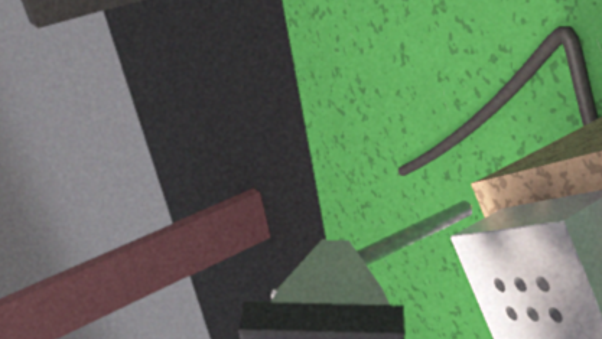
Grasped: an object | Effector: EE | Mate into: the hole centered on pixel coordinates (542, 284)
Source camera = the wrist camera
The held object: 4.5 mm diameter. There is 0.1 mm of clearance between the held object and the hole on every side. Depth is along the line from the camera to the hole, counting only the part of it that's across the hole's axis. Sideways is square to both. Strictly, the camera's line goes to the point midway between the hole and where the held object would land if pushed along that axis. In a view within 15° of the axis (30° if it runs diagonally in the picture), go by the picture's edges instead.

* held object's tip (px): (468, 207)
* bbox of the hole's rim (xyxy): [535, 276, 549, 292]
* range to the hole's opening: 18.7 cm
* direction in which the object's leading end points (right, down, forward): [0.83, -0.38, 0.41]
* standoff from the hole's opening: 6.4 mm
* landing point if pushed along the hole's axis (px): (485, 197)
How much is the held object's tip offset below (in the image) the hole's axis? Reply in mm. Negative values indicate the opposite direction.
-27.5
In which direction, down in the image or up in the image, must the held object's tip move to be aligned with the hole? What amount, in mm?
down, 27.5 mm
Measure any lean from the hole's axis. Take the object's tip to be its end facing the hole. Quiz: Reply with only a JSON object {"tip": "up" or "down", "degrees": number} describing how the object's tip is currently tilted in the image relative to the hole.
{"tip": "down", "degrees": 2}
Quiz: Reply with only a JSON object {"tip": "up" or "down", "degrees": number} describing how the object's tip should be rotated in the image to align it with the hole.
{"tip": "up", "degrees": 2}
